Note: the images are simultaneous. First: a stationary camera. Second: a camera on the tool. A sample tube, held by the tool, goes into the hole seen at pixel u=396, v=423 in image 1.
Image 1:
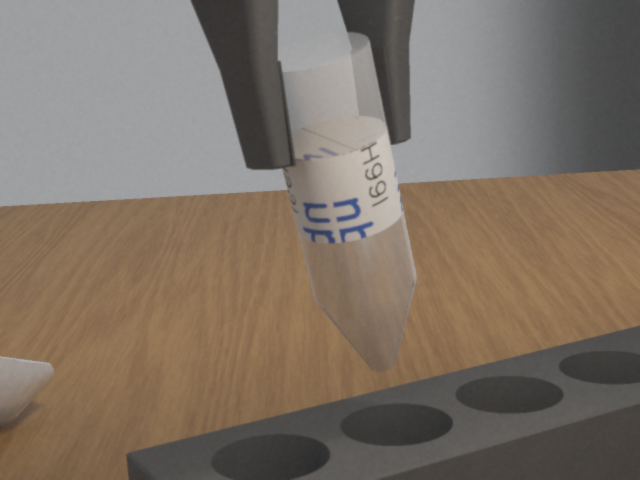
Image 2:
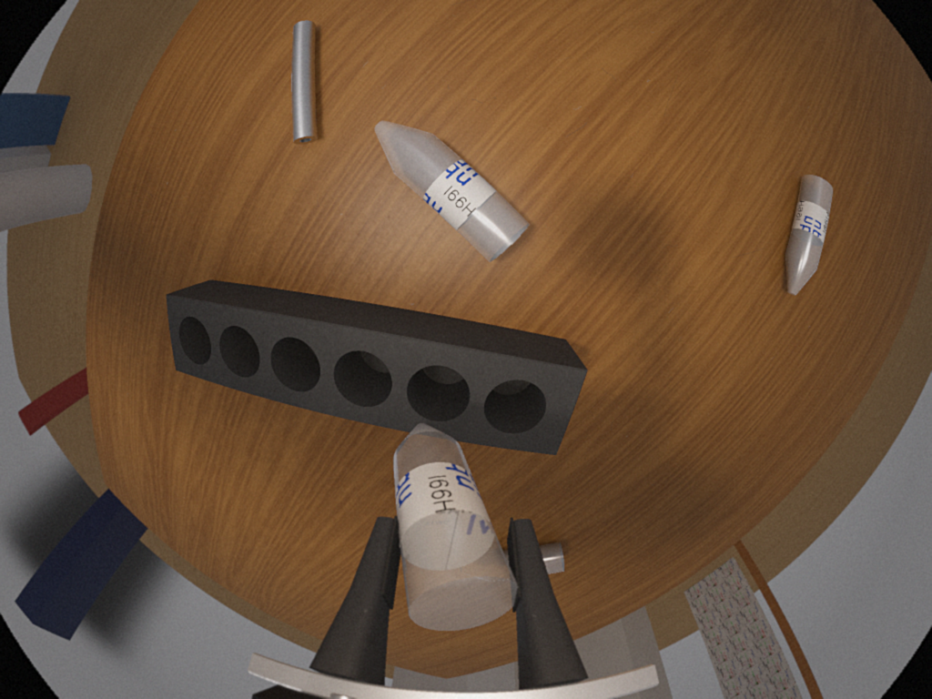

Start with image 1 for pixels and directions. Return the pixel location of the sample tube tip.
(382, 364)
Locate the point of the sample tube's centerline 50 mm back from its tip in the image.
(345, 198)
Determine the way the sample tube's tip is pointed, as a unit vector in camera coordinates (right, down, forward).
[0.21, 0.88, 0.42]
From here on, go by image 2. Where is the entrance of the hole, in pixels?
(438, 394)
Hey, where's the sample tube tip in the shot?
(421, 429)
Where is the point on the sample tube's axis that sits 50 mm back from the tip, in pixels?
(438, 505)
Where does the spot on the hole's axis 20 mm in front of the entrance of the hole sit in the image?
(432, 418)
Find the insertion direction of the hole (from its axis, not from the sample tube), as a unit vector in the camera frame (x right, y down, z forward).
[0.03, -0.37, 0.93]
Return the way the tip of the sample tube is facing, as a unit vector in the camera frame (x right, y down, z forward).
[-0.23, -0.30, 0.93]
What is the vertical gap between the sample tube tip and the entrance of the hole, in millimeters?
12 mm
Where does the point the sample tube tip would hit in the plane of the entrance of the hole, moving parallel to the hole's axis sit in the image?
(425, 416)
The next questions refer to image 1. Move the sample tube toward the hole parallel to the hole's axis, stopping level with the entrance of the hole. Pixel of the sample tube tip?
(384, 405)
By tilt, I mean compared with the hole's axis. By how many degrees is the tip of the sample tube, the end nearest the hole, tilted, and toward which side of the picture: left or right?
8° to the right
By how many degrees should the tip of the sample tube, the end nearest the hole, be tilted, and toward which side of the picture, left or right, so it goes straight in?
8° to the left
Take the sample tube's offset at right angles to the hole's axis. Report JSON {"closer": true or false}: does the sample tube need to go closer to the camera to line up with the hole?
{"closer": true}
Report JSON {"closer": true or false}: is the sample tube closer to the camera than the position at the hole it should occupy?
{"closer": false}
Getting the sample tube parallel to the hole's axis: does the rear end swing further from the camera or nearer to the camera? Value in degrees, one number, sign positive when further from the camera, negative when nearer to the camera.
13
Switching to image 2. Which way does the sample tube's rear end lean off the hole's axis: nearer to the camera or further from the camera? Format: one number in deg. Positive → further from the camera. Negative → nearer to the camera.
-8
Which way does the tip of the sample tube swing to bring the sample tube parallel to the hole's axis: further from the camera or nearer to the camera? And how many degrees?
nearer, 8°
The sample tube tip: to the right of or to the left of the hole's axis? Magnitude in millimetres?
left, 3 mm
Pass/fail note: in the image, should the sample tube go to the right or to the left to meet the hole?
To the right
